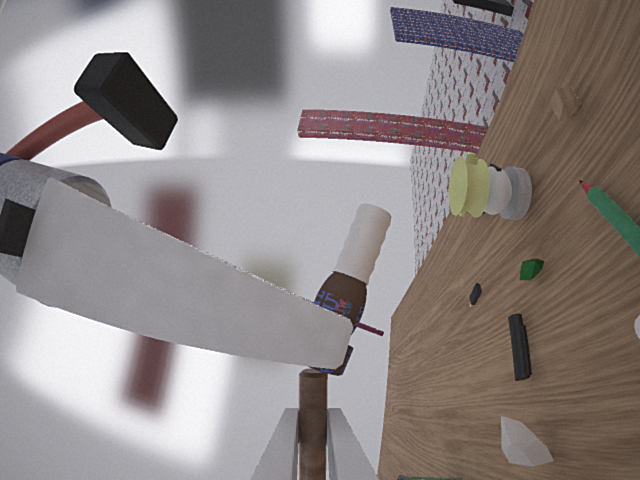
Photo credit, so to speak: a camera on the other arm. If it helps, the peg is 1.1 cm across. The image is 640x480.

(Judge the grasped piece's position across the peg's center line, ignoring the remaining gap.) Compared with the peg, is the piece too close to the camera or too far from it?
Too close
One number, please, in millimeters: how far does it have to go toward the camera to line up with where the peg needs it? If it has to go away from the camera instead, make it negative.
-10.5 mm
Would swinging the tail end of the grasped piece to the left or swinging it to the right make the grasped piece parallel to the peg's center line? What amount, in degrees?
left, 22°
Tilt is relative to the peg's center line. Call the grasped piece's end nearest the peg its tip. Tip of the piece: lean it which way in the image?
Right
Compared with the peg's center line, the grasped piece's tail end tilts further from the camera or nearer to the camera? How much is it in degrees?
further, 1°
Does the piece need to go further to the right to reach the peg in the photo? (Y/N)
N
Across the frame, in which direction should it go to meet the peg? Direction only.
left
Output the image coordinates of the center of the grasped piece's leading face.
[315, 363]
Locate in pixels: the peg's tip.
[313, 370]
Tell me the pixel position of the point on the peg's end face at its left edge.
[302, 370]
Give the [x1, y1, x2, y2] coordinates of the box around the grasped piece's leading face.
[287, 352, 342, 376]
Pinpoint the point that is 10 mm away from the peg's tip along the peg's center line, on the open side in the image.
[313, 345]
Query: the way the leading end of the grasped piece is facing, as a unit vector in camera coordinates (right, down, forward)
[-0.38, 0.91, -0.17]
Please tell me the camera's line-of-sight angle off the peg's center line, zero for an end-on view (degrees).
77°
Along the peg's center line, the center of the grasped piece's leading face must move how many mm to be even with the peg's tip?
4.9 mm
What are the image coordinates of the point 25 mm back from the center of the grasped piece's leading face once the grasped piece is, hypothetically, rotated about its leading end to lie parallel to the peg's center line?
[315, 292]
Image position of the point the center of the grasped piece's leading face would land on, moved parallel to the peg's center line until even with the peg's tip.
[315, 377]
